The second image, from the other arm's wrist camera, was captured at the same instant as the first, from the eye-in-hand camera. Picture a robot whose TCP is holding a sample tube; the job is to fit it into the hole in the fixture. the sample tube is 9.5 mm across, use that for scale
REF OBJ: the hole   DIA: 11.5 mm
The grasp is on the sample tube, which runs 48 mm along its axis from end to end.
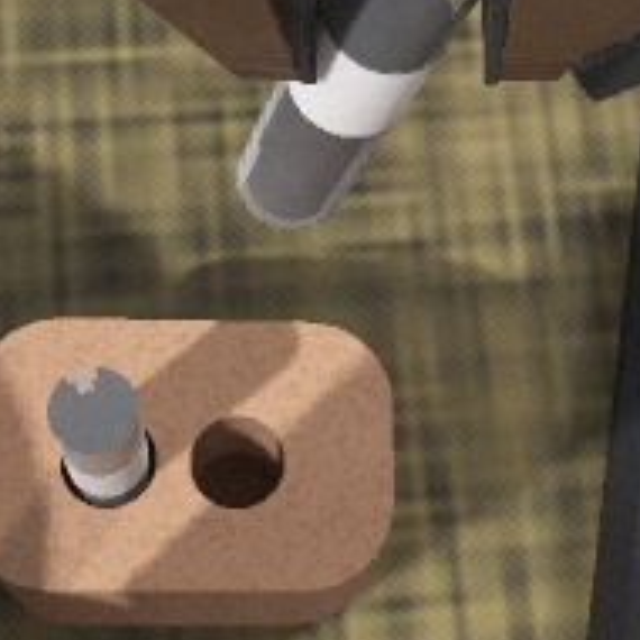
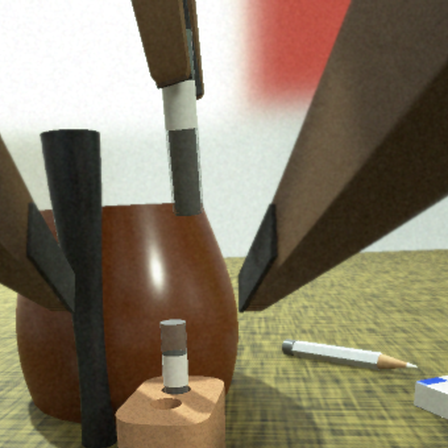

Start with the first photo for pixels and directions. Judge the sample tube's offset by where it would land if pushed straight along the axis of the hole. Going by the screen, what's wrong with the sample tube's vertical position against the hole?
It's high
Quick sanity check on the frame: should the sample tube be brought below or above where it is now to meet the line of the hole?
Below
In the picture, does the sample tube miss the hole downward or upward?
It misses upward in the picture.
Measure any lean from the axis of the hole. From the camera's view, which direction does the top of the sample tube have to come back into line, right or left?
Left
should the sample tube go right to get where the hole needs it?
no
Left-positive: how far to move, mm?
3.6 mm
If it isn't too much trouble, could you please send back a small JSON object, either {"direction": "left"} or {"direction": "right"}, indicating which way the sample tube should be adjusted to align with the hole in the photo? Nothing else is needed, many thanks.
{"direction": "left"}
